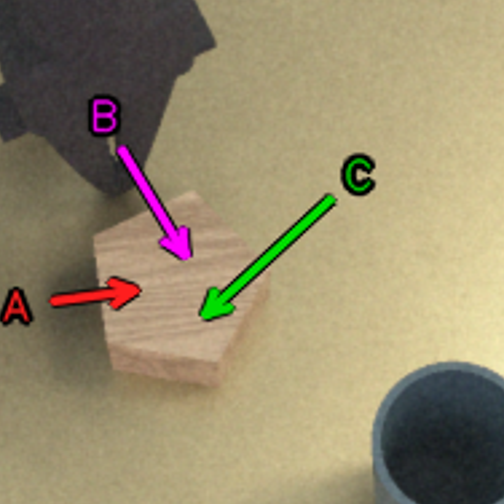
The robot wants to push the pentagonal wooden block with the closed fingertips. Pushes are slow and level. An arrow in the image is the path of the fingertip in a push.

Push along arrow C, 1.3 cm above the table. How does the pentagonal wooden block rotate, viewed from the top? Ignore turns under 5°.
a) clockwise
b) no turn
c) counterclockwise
a
